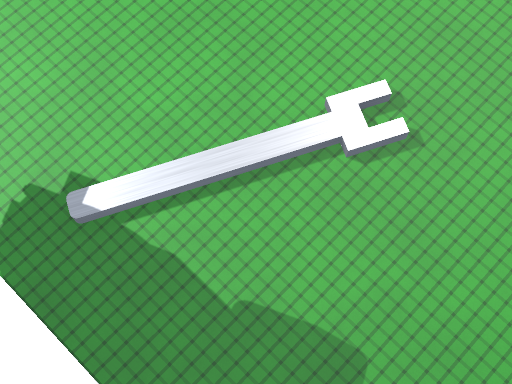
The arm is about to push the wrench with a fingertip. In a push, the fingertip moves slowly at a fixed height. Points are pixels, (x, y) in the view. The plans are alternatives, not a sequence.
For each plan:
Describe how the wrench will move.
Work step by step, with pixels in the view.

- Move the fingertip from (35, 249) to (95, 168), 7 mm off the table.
Center of mass: (252, 153)
Looking along the push, its line passes 91 mm left of the center of mass.
Pushing on the left turns it clockwise.
Answer: It slides, and turns clockwise by about 10° (seen from above).

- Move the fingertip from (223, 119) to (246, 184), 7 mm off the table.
Center of mass: (252, 153)
Looking along the push, its line passes 12 mm right of the center of mass.
Pushing on the right turns it counterclockwise.
Answer: It slides, and turns counterclockwise by about 20° (seen from above).
